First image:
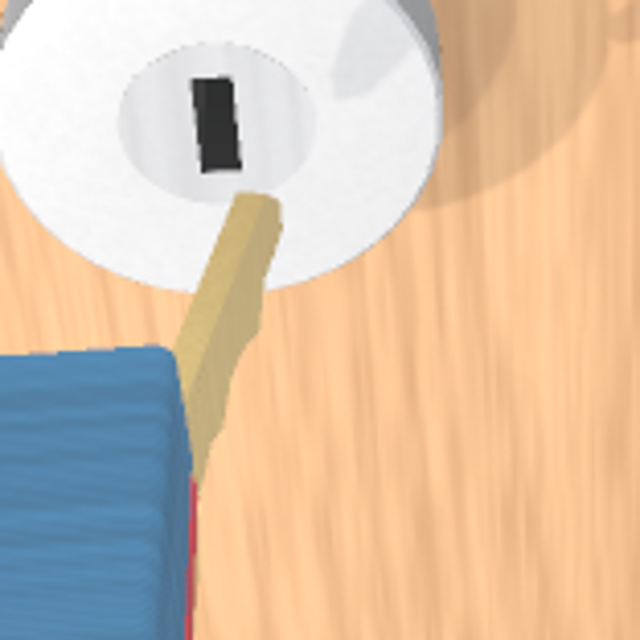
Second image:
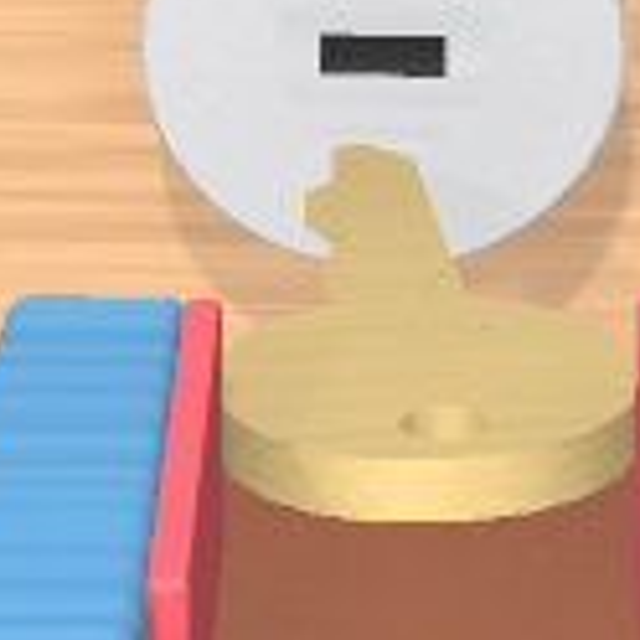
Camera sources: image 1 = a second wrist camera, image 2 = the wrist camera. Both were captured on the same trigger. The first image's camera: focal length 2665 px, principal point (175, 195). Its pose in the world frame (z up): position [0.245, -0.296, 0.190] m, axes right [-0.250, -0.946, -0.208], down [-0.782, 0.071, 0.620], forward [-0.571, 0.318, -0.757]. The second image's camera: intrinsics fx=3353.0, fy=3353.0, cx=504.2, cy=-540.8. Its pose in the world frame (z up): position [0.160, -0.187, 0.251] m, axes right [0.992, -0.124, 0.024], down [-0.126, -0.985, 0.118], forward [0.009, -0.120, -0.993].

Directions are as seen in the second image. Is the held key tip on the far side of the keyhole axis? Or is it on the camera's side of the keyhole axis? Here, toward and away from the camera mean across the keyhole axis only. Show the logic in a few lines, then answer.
The second image: leading end at (349, 161), keyhole at (383, 55)
The first image: leading end at (266, 214), keyhole at (216, 125)
Let g be the gap along the axis, d the offset away from the second image's camera, and s the offset to the right in the second image
s ≈ -1.7 mm
In the second image it looks 6.1 mm out along the axis: 0.45 g + 0.89 d + 0.01 s = 6.1
In the first image it looks 5.4 mm out along the axis: 0.6 g - 0.08 d - 0.8 s = 5.4
Solving: g = 7.2 mm, d = 3.2 mm
Answer: far side

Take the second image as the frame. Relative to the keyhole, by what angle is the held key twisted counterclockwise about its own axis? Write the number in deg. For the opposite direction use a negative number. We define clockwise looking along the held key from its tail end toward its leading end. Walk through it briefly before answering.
Across its leading end, its midline runs from (332, 162) to (367, 160)
Matched to the keyhole, that would run from (332, 161) to (367, 160)
So it's rolled about 1° counterclockwise
Answer: +1

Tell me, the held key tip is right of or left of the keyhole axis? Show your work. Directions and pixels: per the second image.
Leading end at (349, 161), keyhole at (383, 55)
Gap along the axis ≈ 7.2 mm
Pushed straight in, it lands at (352, 102)
Its miss has a component of 28.7 px left
Scale that way ≈ 16.82 px/mm
Offset = 28.7 / 16.82 = 1.7 mm
Answer: left

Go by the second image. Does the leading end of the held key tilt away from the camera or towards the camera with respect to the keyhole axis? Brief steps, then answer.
If it were straight, the held key would be seen about 29° from end-on
It's seen about 19° from end-on
Its tail end leans 29 - 19 = 10° towards the camera, so its leading end points away from the camera
Answer: away

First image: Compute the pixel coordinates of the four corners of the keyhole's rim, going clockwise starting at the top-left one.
(190, 78), (232, 76), (242, 170), (201, 172)

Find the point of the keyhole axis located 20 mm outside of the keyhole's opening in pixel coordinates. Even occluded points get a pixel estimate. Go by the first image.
(209, 332)

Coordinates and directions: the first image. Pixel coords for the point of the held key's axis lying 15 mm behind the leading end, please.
(213, 351)

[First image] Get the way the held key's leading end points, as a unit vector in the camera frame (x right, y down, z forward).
[0.23, -0.52, 0.82]

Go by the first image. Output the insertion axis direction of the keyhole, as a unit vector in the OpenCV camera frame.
[0.03, -0.62, 0.78]

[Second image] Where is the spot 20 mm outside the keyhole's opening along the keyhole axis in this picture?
(377, 227)

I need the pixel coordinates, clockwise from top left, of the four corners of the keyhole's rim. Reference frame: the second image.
(320, 33), (447, 36), (446, 77), (319, 74)

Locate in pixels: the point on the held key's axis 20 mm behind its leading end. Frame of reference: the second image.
(389, 282)

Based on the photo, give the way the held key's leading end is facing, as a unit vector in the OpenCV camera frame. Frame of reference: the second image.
[-0.15, -0.11, 0.98]

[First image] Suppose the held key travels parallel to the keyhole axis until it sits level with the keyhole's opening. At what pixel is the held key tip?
(267, 144)

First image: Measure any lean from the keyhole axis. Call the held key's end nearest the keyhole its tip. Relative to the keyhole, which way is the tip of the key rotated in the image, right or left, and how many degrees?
Right, 11 degrees
